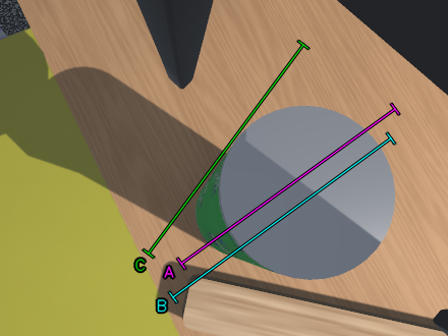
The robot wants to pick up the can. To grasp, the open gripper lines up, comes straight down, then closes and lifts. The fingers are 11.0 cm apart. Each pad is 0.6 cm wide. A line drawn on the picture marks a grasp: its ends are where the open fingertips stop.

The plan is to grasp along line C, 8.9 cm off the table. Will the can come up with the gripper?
No.
